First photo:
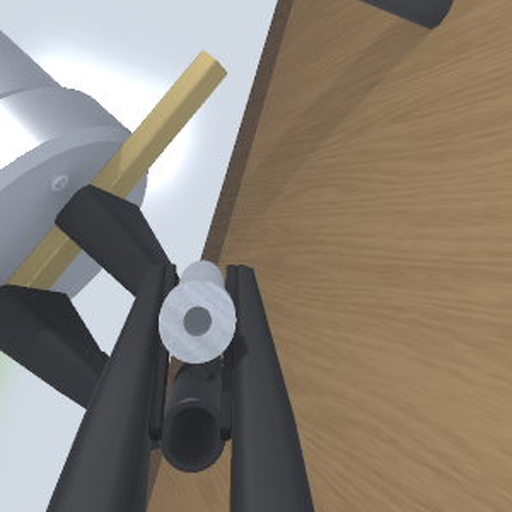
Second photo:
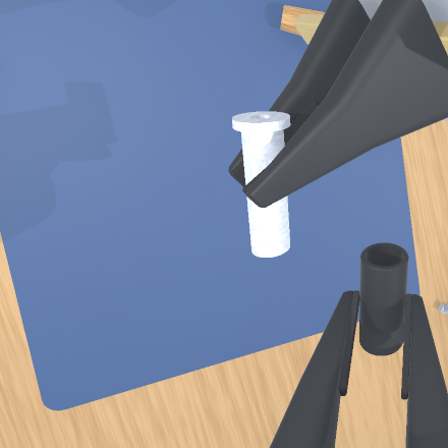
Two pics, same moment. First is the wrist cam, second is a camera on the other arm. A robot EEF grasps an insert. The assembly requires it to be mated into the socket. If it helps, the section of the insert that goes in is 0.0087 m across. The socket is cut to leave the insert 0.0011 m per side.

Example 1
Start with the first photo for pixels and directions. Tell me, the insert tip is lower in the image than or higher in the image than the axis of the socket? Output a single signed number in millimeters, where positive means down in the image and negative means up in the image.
-32
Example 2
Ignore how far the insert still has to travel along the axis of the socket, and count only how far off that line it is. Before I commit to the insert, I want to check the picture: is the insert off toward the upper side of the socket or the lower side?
It's off toward the upper side in the picture.
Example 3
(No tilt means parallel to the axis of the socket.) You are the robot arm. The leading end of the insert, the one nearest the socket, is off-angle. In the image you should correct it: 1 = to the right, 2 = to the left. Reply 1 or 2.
1
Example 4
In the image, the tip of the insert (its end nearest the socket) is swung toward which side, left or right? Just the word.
left
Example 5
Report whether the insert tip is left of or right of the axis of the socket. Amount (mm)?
Right, 2 mm
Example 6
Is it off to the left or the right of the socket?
right
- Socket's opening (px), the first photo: (192, 435)
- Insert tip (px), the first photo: (201, 283)
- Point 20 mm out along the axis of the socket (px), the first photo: (185, 481)
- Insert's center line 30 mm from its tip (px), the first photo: (197, 318)
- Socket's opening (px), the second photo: (384, 255)
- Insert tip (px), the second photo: (271, 247)
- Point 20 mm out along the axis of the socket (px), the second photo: (387, 192)
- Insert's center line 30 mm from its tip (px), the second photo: (262, 124)
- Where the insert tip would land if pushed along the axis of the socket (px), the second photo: (274, 292)
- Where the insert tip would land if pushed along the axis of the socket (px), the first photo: (204, 273)
